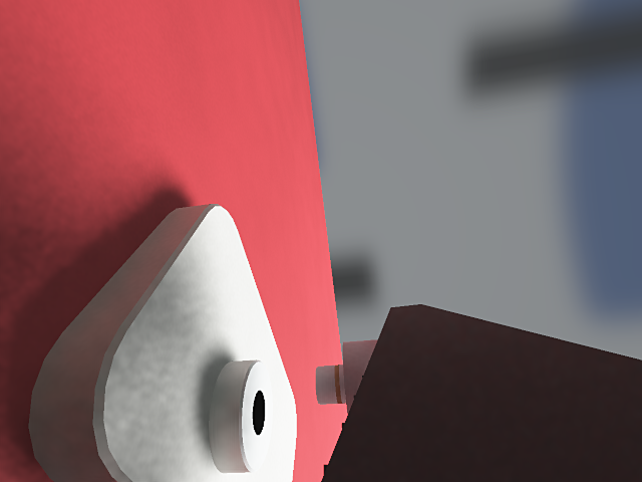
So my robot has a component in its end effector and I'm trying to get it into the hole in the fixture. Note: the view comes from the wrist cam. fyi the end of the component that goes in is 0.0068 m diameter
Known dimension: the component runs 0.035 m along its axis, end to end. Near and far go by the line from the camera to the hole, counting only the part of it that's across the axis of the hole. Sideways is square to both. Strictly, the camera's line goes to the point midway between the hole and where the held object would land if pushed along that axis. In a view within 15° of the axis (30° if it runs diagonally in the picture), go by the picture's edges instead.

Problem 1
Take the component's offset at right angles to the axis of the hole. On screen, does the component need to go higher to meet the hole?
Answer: No
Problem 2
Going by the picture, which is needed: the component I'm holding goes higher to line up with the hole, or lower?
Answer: lower
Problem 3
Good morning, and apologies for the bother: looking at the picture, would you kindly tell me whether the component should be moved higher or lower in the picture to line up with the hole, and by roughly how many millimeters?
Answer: Lower, by 4.1 mm
